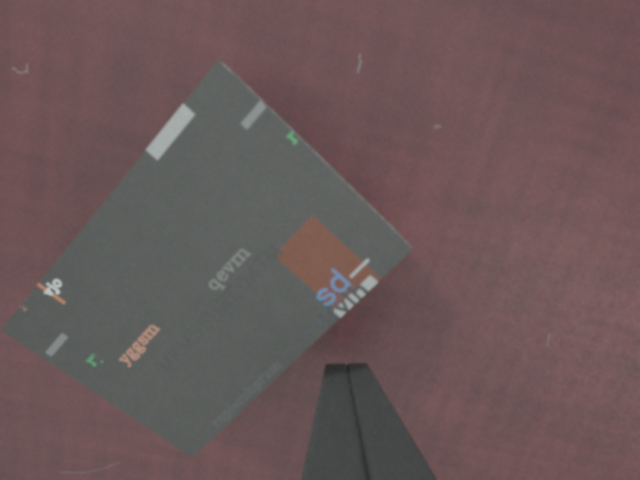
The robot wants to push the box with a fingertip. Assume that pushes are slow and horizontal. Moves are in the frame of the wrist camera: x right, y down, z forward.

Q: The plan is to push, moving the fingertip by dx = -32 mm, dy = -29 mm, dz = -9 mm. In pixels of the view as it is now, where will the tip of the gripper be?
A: (228, 276)

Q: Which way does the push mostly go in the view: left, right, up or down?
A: left

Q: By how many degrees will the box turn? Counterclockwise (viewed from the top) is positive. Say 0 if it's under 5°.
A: 0

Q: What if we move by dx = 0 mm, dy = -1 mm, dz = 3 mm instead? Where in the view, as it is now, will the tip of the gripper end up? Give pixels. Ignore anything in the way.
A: (345, 365)
